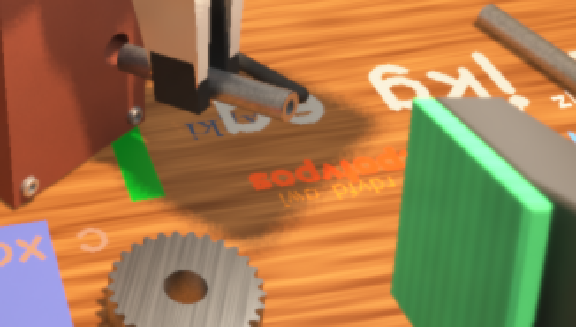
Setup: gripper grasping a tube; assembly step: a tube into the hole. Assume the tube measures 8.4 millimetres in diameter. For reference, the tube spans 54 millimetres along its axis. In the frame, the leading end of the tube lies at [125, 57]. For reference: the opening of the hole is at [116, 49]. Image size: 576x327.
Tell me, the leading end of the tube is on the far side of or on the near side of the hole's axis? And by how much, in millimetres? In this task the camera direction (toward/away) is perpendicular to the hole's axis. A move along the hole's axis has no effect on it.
1.3 mm to the far side
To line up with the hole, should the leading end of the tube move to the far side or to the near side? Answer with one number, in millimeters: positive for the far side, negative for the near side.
-1.3
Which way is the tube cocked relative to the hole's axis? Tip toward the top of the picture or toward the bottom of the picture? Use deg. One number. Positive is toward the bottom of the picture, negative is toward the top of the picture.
9
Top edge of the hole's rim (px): [125, 33]
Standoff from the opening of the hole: 3.3 mm
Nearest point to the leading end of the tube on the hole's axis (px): [124, 53]
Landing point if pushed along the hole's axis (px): [117, 53]
